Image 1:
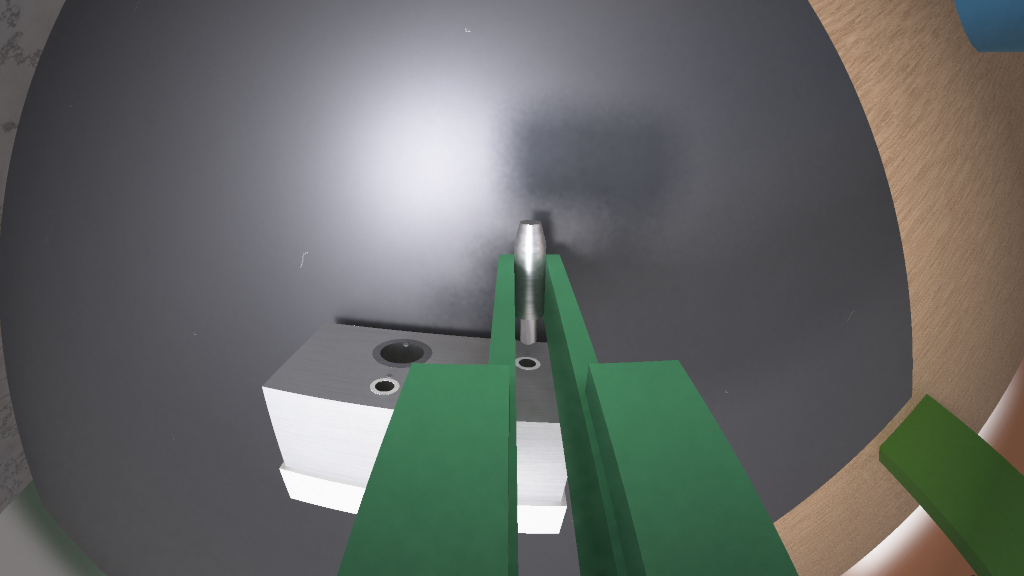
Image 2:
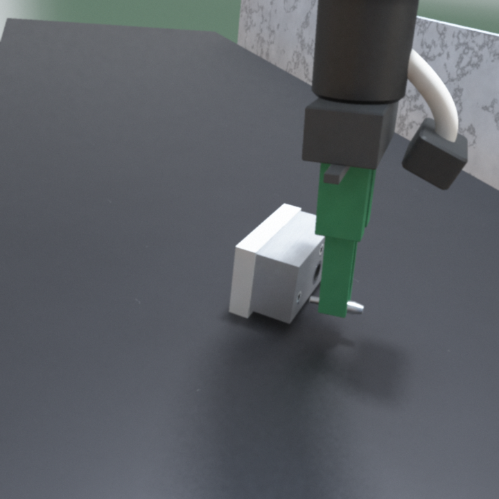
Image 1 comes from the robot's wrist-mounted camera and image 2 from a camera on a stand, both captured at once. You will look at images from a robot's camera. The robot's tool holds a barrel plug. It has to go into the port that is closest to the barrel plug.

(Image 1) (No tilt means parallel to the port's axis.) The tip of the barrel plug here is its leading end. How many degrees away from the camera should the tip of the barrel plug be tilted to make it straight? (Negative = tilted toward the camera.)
-5°
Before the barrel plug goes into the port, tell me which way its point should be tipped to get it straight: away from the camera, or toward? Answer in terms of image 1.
Toward
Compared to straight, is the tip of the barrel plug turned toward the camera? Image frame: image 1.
No
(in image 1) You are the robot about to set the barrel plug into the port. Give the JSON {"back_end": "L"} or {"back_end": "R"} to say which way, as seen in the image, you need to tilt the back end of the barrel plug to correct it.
{"back_end": "R"}
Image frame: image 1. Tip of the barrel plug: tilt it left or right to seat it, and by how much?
Left by 4°
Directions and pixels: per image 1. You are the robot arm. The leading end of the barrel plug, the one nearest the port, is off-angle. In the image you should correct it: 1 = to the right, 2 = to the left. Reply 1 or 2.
2
